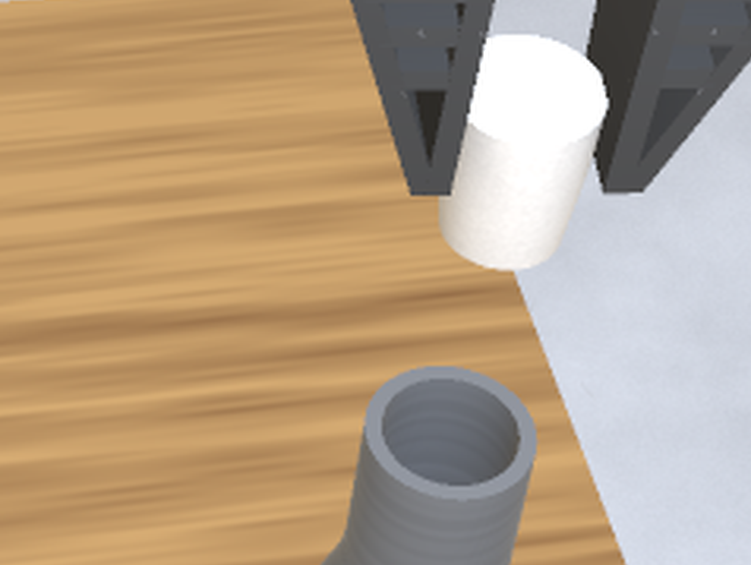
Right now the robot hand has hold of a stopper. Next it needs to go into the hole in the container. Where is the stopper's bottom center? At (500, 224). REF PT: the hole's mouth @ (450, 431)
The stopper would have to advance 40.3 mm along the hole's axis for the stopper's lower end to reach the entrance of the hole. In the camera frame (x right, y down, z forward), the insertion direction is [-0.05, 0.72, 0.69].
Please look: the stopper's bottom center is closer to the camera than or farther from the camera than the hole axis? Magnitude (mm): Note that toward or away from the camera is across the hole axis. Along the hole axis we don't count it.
0.4 mm closer

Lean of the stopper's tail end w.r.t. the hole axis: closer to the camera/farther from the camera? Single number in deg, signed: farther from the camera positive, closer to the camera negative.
0

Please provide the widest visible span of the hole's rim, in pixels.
140

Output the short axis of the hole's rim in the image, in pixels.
105

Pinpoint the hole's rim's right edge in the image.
(519, 446)

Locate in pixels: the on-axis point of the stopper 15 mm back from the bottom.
(518, 138)

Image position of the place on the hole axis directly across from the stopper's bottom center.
(493, 220)

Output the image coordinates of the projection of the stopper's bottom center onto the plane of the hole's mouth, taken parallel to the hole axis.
(457, 435)
